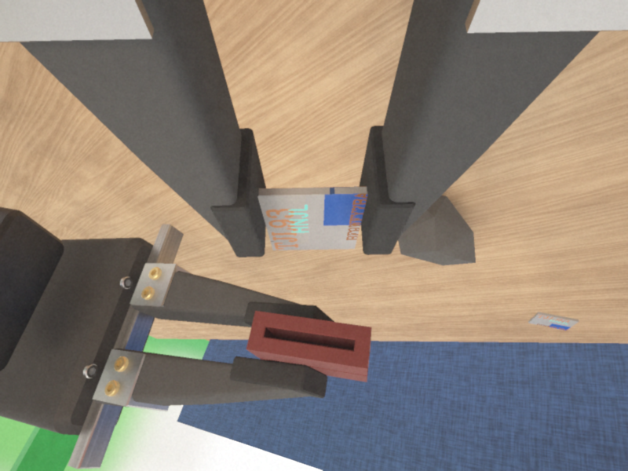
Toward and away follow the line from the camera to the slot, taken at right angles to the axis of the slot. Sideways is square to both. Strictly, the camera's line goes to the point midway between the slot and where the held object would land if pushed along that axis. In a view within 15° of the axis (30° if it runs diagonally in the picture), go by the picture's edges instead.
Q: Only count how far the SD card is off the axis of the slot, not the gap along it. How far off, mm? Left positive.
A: -11 mm
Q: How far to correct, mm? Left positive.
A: 11 mm
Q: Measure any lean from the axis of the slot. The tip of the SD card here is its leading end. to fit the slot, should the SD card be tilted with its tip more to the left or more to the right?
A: right
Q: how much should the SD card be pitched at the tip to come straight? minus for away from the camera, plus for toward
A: +5°
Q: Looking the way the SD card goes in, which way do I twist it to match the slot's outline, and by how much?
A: Clockwise, 11°
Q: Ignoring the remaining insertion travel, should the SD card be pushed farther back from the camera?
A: No.
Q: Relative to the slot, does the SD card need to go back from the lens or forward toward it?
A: Forward toward the lens, 24 mm.
